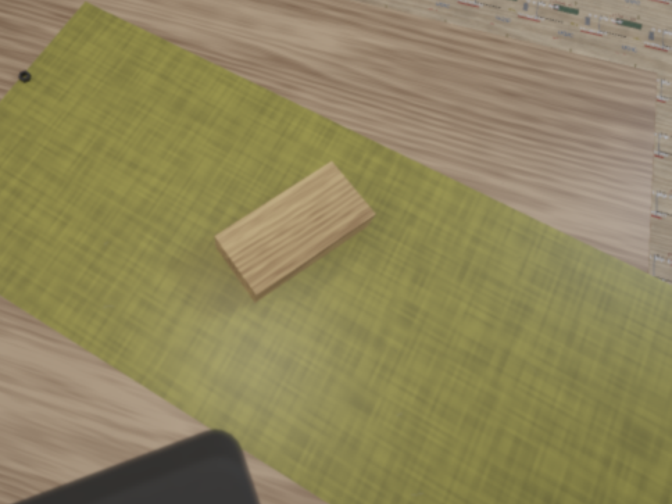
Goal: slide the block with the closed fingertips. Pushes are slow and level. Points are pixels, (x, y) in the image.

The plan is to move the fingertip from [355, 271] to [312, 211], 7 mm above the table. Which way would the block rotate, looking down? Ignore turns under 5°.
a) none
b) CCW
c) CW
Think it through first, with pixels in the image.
In the image, it goes mostly up.
The center of mass is at [293, 231].
The push's line passes right of the center of mass.
Pushing up, right of the center of mass, turns it counterclockwise.
Answer: b
